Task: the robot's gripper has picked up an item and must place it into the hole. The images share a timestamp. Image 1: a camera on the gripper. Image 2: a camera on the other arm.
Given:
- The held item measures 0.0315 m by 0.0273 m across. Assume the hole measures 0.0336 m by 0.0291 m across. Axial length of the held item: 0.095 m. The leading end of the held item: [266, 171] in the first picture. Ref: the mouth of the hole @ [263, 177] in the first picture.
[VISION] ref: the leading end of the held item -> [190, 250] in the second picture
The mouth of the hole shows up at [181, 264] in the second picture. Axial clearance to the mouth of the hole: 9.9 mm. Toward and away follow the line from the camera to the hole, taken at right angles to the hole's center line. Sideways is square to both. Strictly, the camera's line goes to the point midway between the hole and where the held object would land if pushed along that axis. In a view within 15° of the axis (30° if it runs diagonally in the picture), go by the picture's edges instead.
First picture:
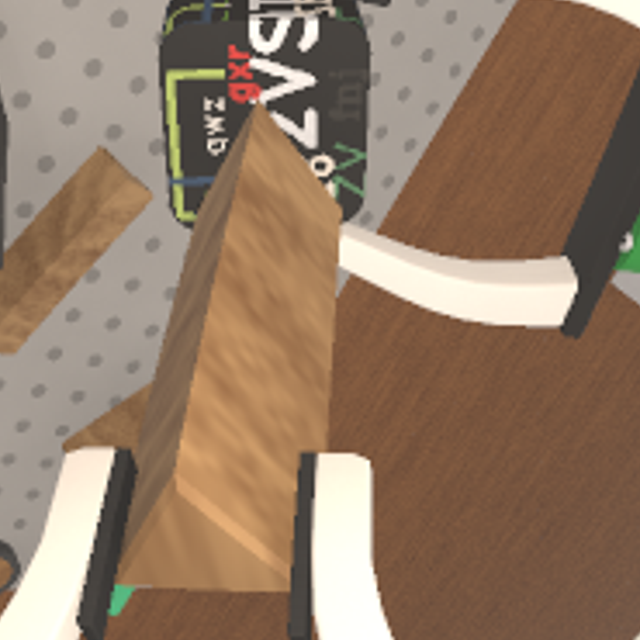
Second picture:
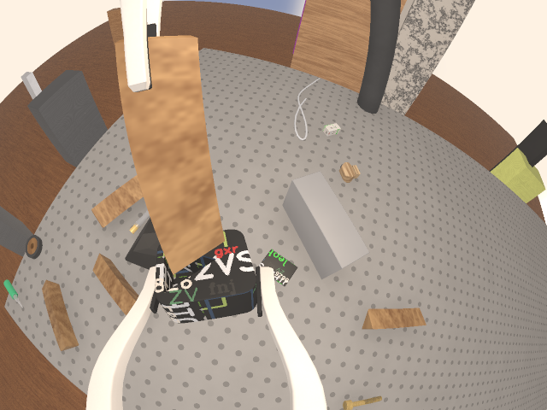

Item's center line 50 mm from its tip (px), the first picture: [234, 336]
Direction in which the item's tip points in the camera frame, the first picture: [-0.07, -0.57, 0.82]
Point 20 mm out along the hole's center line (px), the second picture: [171, 238]
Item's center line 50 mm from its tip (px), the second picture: [164, 153]
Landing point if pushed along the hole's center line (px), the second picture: [194, 263]
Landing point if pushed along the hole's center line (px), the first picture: [264, 148]
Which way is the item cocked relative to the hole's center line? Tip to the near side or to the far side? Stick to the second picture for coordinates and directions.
Near side
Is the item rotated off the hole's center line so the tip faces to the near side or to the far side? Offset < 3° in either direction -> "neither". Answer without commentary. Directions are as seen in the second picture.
Near side
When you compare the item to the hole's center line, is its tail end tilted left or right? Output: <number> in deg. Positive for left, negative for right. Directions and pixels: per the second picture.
+0.4
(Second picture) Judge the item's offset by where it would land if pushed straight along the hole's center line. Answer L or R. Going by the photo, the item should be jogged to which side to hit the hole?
L
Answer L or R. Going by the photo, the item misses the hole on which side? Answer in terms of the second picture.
R
